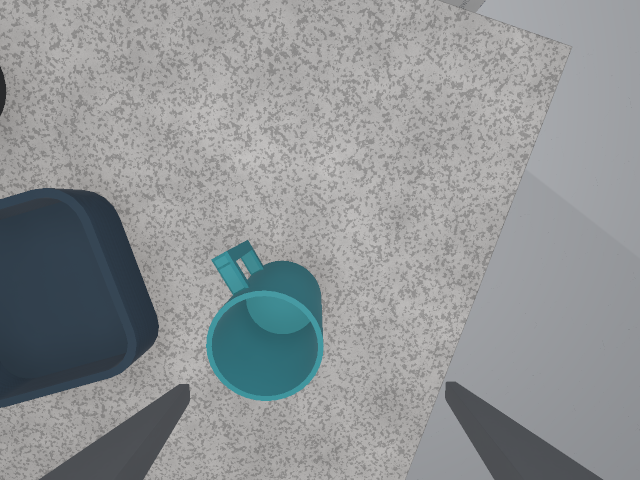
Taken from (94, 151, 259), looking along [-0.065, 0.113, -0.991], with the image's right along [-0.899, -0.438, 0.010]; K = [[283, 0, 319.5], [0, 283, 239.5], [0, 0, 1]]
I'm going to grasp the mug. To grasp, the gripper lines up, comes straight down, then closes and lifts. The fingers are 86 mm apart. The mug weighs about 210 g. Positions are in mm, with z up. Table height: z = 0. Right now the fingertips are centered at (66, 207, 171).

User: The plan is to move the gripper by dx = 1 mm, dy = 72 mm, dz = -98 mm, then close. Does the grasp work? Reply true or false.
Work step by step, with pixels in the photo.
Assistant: Open fingertips: (210, 383) and (332, 382)
Their height above the table: 73 mm
Way in: clear.
The fingers overlap it by 18 mm from their tips.
They meet a corner or a slope.
That's too steep for friction to hold.
Answer: false

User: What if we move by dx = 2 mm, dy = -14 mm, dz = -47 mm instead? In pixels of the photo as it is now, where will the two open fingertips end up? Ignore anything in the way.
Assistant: (238, 304) and (412, 303)

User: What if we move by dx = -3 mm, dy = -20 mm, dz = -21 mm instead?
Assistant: (238, 319) and (452, 317)

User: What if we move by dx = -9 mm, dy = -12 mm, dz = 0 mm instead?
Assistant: (228, 371) and (486, 369)

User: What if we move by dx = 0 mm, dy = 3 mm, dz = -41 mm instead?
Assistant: (225, 341) and (403, 339)

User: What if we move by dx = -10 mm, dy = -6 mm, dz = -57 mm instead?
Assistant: (259, 319) and (419, 318)

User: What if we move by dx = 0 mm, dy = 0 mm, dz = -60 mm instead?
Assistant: (238, 319) and (396, 318)

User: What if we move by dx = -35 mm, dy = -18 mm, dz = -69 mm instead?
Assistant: (310, 311) and (458, 310)

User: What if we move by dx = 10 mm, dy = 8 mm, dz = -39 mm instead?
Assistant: (201, 343) and (382, 341)
